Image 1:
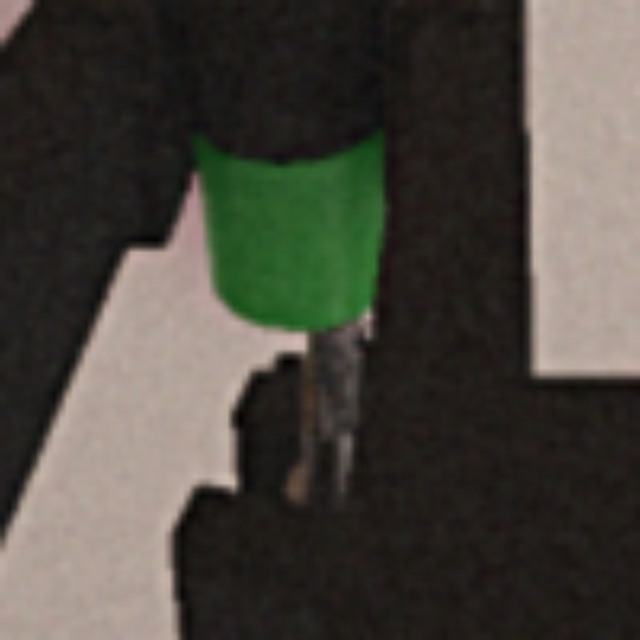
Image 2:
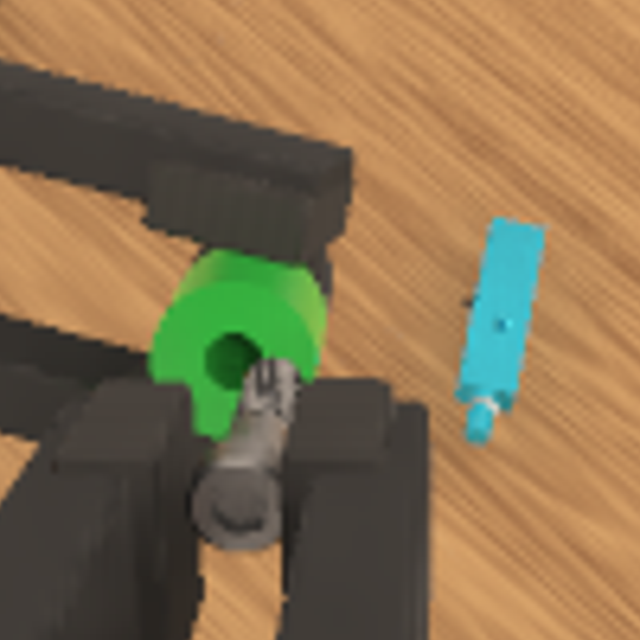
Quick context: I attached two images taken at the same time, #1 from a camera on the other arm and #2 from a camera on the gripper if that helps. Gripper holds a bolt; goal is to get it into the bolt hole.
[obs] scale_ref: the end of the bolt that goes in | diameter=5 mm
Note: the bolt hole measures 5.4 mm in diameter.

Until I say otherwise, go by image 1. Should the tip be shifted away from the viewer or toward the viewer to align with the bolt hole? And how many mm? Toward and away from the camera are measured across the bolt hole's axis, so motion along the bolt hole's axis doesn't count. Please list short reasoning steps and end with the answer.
Image 1: tip at (336, 310), bolt hole at (305, 264)
Image 2: tip at (275, 382), bolt hole at (234, 362)
Let g be the gap along the axis, d the offset away from image 1's camera, and s the offset to the right in image 1
s ≈ 2.2 mm
In image 1 it looks 4.0 mm out along the axis: 0.75 g - 0.66 d + 0.01 s = 4.0
In image 2 it looks 3.8 mm across the axis (right is positive): 1.0 d + 0.01 s = 3.8
Solving: g = 8.6 mm, d = 3.8 mm
So: 3.8 mm toward

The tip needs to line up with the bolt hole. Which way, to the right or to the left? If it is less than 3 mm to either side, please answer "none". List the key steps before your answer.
Tip at (336, 310), bolt hole at (305, 264)
Gap along the axis ≈ 8.6 mm
Pushed straight in, it lands at (331, 229)
Its miss has a component of 28.1 px to the right
Scale that way ≈ 12.87 px/mm
Offset = 28.1 / 12.87 = 2.2 mm
So: none

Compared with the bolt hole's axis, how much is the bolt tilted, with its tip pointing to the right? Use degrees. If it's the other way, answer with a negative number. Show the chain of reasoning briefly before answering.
Tip at (336, 310)
20 mm back along its center line: (330, 482)
If it were straight, that would be at (348, 481)
The difference has a component of 18.0 px to the left
At about 11.49 px/mm, that's 18.0 / 11.49 = 1.6 mm
Its back end leans asin(1.6 / 20) = 5° that way, so its tip points to the right
So: 5
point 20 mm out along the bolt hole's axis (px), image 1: (320, 447)
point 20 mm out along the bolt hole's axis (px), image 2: (208, 435)
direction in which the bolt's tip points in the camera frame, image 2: [-0.03, -0.37, 0.93]
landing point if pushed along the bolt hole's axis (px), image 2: (282, 354)
